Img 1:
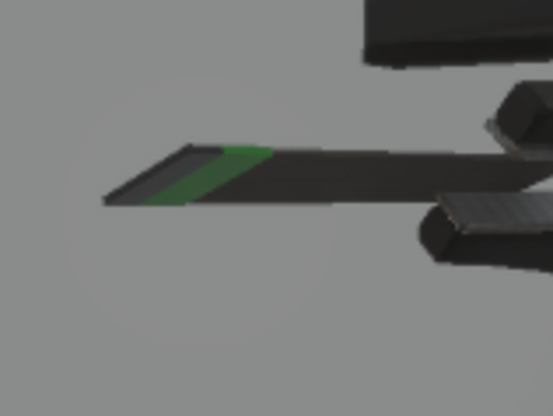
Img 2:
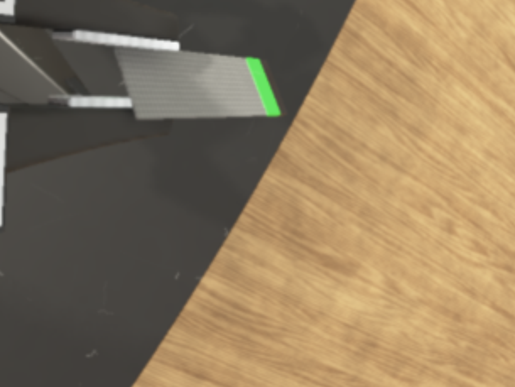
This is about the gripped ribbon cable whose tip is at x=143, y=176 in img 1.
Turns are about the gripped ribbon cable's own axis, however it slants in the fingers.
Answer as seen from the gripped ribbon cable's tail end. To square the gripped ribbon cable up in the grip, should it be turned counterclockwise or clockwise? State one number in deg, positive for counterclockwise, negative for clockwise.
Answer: -29
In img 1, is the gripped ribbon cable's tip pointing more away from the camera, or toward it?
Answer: Toward
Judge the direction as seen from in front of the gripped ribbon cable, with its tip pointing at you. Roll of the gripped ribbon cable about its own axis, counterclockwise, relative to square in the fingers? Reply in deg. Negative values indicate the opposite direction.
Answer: -29
